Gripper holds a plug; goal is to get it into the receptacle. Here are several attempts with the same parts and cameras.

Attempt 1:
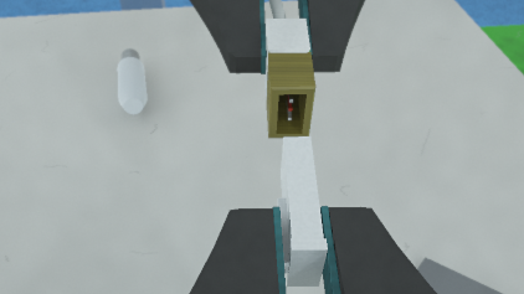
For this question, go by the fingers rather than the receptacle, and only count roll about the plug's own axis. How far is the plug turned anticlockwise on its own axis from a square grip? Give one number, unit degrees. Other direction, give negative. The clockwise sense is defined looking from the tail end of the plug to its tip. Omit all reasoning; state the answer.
0
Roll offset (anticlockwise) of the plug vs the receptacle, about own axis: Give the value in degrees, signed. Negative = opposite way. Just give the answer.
0
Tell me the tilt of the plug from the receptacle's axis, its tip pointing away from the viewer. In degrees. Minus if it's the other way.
0
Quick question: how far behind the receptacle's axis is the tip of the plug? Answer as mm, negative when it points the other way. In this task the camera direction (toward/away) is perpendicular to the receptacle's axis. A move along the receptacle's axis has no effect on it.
0.0
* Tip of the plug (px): (294, 154)
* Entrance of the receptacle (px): (290, 115)

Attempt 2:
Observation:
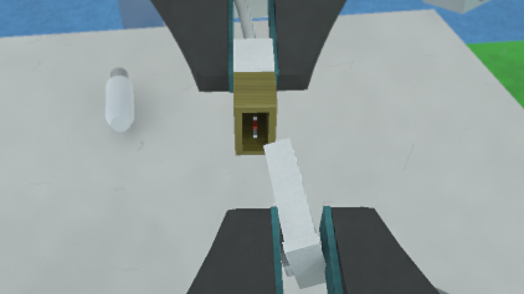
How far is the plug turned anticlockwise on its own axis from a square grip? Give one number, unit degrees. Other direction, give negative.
16
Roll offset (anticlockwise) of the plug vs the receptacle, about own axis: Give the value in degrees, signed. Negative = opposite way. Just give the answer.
15
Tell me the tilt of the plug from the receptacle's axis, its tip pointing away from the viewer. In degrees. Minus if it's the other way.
1
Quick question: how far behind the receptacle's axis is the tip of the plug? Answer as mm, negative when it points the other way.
-1.9
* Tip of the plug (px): (282, 159)
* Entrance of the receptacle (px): (255, 132)

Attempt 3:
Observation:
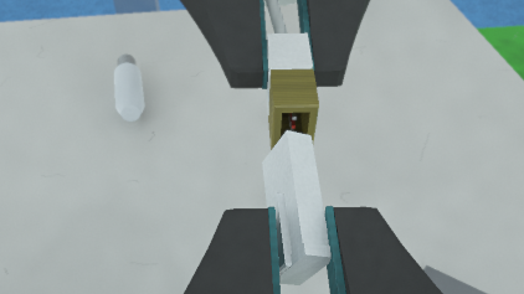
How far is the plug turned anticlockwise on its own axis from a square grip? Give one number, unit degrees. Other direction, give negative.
-23
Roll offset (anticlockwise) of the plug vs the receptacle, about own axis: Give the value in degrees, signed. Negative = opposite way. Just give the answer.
-23
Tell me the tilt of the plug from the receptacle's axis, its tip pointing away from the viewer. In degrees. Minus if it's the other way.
-7
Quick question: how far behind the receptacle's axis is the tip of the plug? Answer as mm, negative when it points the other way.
-3.8
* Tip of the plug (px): (285, 148)
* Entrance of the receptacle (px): (294, 132)

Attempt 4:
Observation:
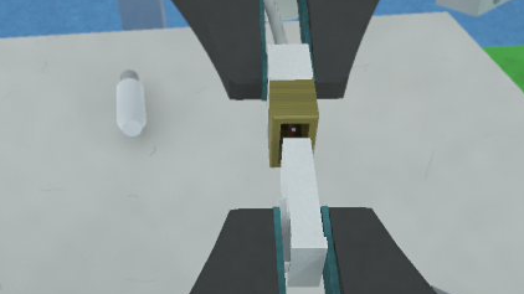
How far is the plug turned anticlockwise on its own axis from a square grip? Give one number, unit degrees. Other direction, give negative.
0
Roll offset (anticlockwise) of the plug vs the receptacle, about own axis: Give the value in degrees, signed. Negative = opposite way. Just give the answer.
0
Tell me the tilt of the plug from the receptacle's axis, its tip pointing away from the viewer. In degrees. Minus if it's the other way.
0
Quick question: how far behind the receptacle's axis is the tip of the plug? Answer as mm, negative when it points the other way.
0.0
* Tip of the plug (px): (294, 156)
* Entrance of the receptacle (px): (293, 144)

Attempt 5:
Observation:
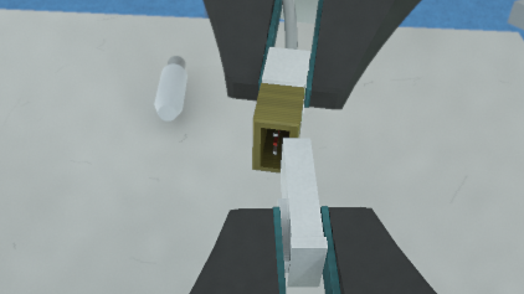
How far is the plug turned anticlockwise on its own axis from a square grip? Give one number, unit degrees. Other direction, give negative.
0
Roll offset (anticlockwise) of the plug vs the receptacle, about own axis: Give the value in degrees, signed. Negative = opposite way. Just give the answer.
0
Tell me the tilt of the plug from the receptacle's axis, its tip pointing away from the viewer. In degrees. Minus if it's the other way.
1
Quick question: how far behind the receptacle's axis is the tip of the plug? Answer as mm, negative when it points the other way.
-0.7
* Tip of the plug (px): (294, 156)
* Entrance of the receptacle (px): (274, 149)

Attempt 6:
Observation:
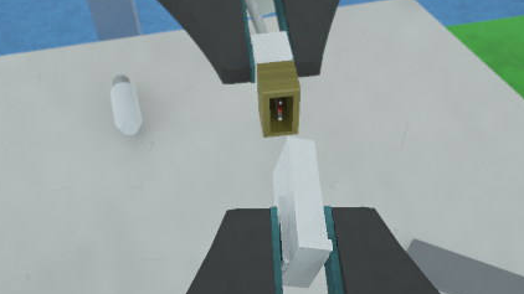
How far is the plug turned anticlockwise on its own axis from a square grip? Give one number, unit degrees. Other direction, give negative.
-13
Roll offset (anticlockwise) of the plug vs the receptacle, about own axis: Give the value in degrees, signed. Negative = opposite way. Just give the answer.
-16
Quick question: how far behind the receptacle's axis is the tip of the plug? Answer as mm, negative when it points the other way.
-9.7
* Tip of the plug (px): (292, 156)
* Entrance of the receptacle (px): (281, 115)

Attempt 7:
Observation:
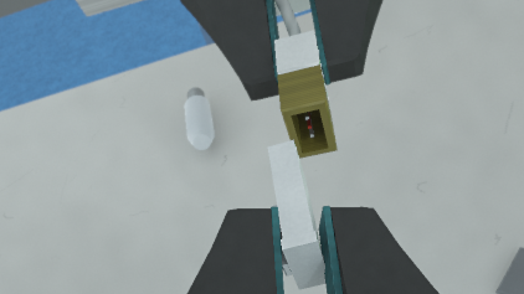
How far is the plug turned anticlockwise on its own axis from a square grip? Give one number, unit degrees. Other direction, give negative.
17
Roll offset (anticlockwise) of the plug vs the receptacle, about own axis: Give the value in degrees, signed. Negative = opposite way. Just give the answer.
0
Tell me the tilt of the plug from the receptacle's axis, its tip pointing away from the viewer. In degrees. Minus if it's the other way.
4
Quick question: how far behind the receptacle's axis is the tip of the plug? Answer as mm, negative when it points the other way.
1.2
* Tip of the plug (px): (286, 161)
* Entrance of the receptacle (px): (310, 132)

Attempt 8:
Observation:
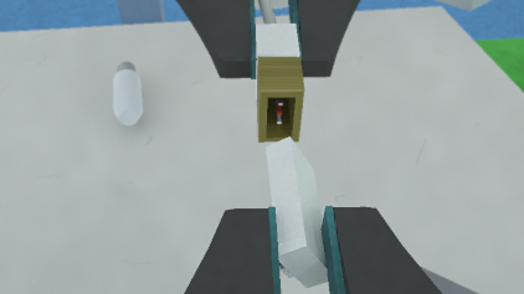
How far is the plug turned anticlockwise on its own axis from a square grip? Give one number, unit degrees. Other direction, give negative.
30
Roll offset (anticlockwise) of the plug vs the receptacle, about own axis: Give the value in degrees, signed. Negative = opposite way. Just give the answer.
30
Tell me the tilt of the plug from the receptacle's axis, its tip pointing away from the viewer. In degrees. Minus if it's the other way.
0
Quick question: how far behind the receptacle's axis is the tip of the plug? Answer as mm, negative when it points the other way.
0.9
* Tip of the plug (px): (290, 157)
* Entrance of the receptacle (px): (280, 118)
